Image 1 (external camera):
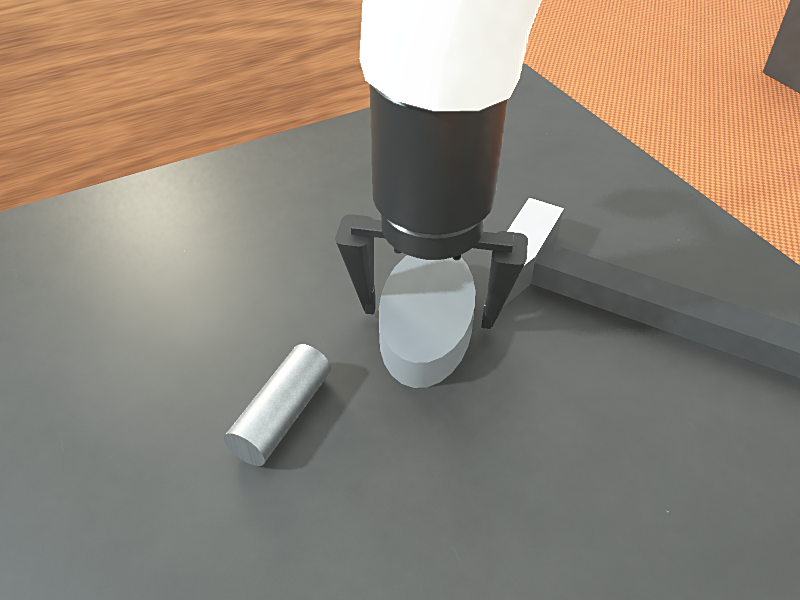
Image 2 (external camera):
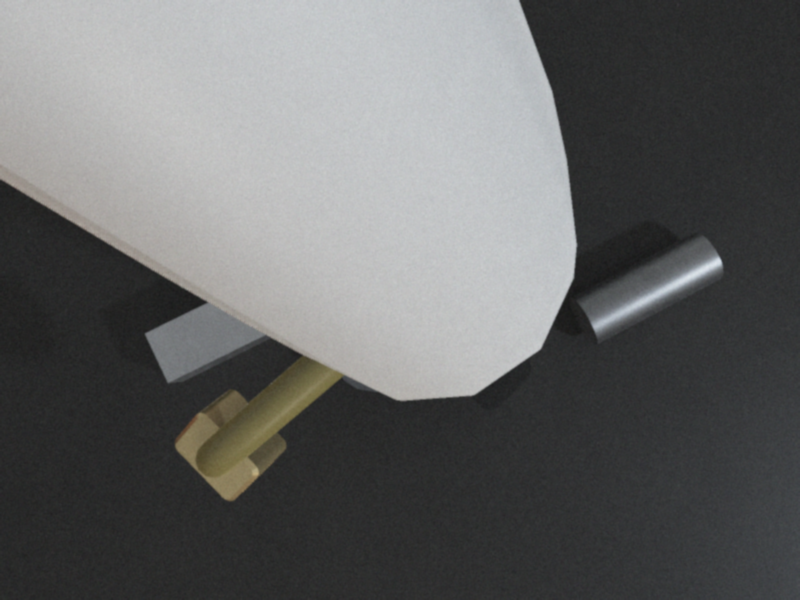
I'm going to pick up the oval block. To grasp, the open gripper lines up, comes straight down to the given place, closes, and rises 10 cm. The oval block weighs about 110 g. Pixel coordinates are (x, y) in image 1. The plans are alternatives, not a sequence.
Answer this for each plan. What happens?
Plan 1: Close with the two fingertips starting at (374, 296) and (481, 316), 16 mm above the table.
It's held firmly, and lifts cleanly.
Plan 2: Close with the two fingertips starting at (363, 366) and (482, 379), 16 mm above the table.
It slips out as the fingers close.
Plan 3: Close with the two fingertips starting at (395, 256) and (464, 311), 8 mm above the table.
A finger hits the oval block on the way in.
